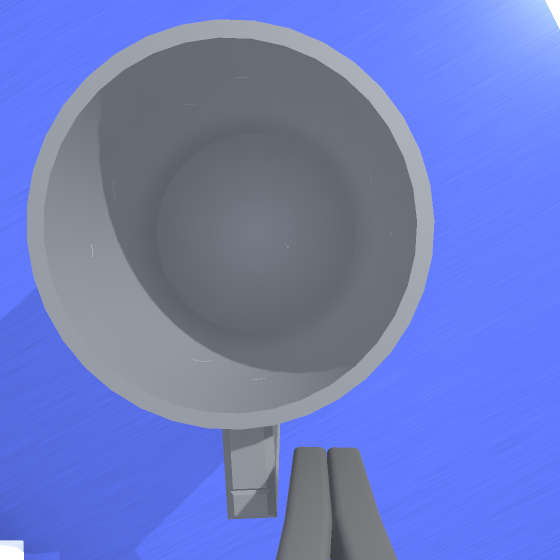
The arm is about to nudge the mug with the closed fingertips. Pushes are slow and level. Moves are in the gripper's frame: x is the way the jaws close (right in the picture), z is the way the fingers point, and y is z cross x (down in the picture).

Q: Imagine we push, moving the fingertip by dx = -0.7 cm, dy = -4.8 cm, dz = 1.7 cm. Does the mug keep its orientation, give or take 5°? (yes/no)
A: no

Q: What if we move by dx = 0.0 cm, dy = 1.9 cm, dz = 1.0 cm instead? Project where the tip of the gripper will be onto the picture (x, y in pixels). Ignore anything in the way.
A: (320, 496)
